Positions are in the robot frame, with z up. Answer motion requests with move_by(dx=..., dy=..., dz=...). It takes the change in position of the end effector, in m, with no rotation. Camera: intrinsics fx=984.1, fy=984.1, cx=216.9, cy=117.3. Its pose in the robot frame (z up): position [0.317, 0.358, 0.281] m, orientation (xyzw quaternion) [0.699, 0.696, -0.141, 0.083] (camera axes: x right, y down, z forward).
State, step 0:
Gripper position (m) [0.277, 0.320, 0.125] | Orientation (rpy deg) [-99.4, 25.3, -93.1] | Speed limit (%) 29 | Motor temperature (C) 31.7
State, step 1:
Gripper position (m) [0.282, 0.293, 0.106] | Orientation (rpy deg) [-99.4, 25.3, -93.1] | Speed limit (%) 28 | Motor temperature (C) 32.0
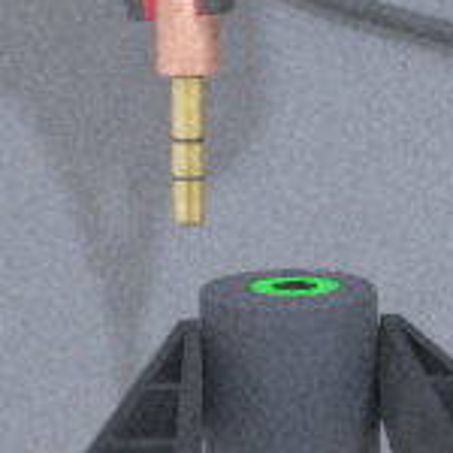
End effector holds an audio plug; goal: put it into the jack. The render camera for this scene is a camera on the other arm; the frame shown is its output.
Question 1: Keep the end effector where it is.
move_by(dx=0.000, dy=0.000, dz=0.000)
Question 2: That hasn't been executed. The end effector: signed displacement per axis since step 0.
[0.005, -0.027, -0.019]
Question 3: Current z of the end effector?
0.106
